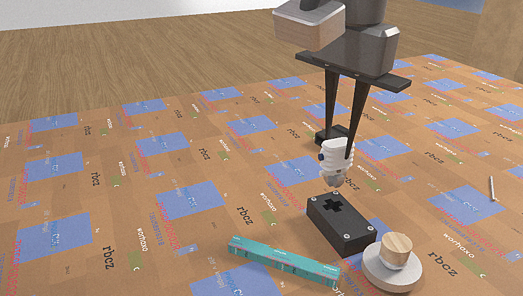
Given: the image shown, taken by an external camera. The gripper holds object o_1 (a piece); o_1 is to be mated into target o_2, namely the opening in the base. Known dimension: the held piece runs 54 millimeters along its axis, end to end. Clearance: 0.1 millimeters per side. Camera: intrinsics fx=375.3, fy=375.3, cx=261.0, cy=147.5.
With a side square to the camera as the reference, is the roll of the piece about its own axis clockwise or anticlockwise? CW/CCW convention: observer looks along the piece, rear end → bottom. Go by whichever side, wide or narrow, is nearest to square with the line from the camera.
anticlockwise
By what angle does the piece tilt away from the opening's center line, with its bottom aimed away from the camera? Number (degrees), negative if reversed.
-3
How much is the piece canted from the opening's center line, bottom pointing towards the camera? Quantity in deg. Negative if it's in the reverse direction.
+3
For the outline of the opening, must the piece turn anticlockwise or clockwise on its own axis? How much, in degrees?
2 degrees anticlockwise
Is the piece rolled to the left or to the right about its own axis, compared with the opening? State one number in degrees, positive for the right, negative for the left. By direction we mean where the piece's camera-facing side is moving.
-2
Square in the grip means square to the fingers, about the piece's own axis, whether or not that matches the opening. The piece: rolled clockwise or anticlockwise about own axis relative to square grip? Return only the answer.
clockwise
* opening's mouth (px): [333, 205]
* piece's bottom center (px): [333, 184]
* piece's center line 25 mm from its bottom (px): [335, 165]
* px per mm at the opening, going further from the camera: 0.5
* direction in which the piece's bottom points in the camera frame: [0.00, 0.88, 0.47]
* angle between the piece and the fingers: 5 degrees
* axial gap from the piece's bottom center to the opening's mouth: 30 mm
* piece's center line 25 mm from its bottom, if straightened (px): [336, 166]
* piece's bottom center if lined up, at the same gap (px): [335, 184]
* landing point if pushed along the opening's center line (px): [331, 204]
